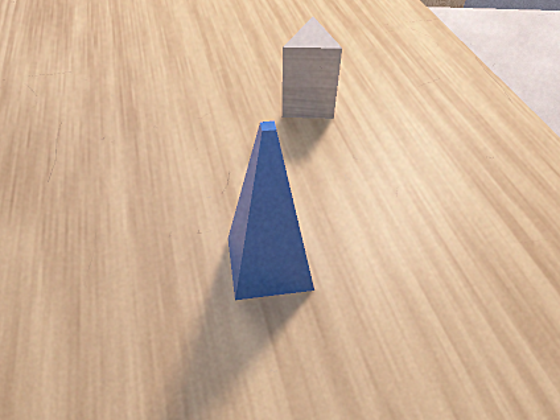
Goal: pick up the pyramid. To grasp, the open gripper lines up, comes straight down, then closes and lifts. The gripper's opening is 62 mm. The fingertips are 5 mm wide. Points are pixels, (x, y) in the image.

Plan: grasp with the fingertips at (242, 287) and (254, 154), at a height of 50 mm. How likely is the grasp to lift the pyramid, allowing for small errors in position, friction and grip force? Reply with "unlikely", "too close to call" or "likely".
too close to call
